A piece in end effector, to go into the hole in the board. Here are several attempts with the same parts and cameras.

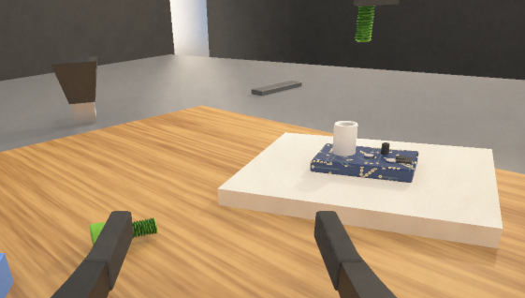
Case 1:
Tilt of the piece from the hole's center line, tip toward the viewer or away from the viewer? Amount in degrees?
7 degrees away
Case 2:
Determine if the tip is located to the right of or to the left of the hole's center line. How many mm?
5 mm right
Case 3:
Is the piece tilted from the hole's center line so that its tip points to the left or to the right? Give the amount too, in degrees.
2 degrees left
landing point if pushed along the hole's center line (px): [355, 124]

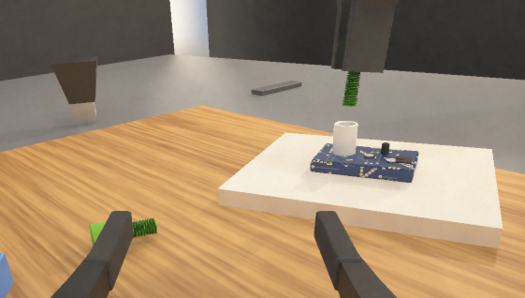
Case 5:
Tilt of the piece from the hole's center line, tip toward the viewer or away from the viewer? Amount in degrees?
6 degrees toward
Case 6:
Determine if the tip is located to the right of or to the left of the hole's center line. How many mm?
1 mm right
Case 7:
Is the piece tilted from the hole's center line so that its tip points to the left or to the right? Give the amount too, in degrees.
4 degrees left
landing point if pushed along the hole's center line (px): [347, 125]

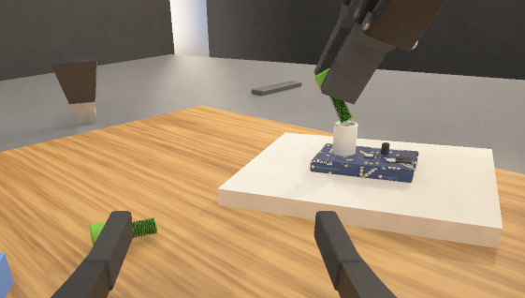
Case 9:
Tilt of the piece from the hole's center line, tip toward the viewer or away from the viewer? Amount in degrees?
10 degrees toward
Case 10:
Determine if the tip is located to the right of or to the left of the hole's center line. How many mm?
0 mm
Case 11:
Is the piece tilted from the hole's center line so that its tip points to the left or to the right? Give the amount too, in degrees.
28 degrees right
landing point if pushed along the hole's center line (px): [346, 124]
